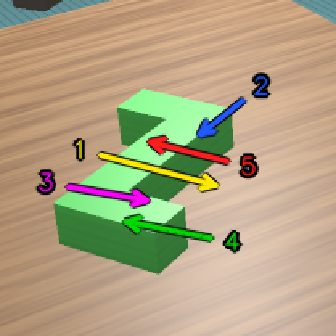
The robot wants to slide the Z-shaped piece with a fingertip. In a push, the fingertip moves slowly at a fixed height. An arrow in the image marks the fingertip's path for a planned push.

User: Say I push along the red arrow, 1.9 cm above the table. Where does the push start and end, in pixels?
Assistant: From [227, 161] to [150, 142]

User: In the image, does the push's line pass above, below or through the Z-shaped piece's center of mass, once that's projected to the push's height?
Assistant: Above it

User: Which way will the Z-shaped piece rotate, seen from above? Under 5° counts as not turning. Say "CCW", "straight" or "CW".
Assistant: CCW
